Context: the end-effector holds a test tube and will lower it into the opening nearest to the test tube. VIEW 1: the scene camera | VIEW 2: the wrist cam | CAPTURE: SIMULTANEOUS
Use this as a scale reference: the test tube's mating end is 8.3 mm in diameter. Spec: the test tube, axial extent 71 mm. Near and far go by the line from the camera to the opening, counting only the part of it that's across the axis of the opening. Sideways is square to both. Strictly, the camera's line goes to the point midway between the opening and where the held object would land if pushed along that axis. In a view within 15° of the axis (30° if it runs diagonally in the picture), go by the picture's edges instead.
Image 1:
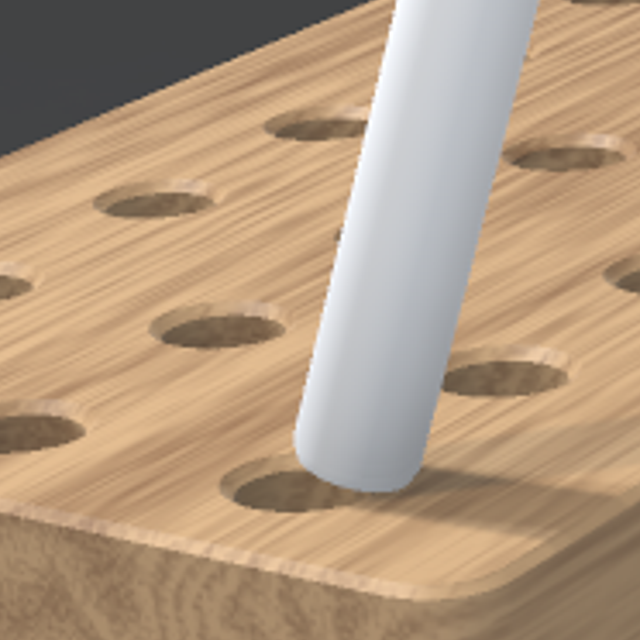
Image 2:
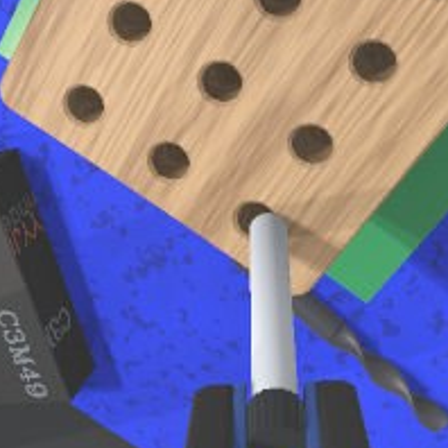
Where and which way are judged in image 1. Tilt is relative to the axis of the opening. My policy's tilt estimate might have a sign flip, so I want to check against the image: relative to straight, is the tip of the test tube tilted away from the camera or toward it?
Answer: The tip is tilted away from the camera.

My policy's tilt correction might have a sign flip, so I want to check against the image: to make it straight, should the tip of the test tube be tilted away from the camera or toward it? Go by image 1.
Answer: The tip should be tilted toward the camera.

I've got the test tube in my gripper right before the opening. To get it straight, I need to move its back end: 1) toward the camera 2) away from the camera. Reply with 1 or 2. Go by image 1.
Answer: 2

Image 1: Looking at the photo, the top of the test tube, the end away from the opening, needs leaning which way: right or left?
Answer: left

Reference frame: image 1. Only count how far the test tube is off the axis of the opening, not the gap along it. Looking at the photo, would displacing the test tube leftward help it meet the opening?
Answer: Yes

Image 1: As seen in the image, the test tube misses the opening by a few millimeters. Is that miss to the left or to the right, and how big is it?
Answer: To the right, 3.3 mm
